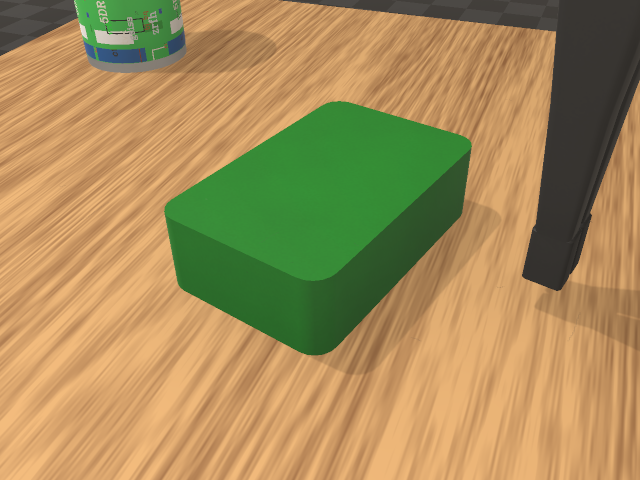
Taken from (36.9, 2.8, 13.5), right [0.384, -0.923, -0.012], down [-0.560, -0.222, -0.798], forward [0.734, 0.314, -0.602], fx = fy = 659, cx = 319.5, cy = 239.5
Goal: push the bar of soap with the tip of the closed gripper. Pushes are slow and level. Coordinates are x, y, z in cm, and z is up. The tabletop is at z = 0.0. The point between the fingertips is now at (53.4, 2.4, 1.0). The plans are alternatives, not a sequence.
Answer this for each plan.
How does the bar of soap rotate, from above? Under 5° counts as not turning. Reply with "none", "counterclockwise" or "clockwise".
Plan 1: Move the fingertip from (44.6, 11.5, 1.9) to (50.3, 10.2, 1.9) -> none
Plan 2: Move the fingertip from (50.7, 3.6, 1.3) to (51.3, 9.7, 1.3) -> clockwise
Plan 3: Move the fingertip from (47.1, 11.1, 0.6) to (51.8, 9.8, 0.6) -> none
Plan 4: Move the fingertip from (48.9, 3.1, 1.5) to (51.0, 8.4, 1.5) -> clockwise
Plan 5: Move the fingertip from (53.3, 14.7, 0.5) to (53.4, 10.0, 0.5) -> none
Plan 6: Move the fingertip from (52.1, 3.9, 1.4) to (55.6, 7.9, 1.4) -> counterclockwise
